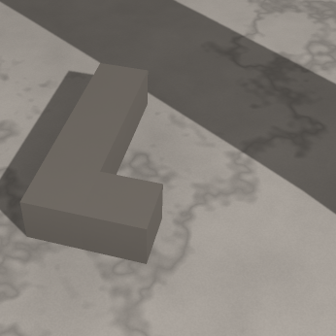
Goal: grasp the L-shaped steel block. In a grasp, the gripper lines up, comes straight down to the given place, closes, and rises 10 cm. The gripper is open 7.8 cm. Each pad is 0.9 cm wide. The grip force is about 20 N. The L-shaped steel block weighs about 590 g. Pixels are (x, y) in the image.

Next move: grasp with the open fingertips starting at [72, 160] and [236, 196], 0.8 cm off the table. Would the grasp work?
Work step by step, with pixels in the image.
Way in: a finger hits the L-shaped steel block at [61, 130].
Answer: No
